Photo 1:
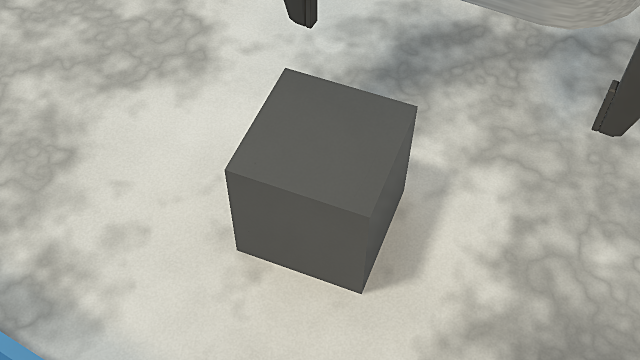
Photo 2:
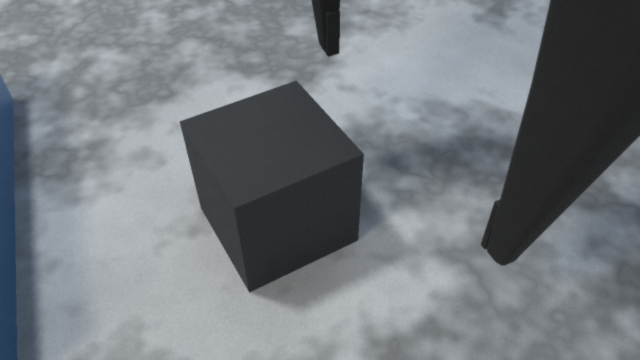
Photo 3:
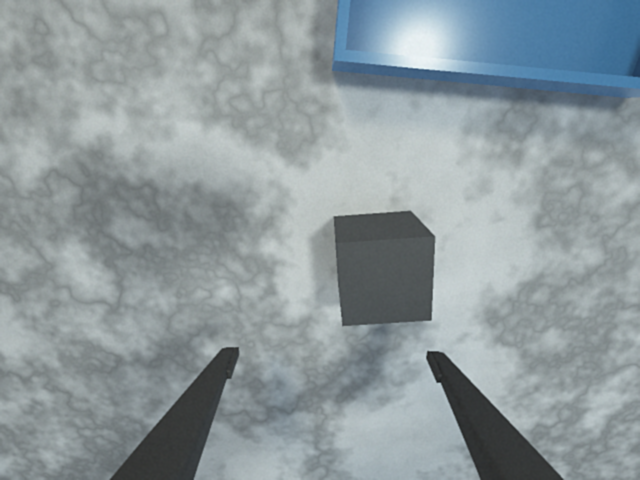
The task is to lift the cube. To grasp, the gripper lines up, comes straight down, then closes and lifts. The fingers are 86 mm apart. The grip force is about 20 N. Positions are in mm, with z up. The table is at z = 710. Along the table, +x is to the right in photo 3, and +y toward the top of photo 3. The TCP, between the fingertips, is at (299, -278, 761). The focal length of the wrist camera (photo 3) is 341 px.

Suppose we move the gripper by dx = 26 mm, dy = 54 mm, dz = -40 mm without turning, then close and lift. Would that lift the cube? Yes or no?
No

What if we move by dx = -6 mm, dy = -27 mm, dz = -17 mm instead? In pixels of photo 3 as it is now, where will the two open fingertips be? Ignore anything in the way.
(240, 371) and (401, 374)

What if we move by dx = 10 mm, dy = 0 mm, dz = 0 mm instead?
(260, 350) and (447, 354)
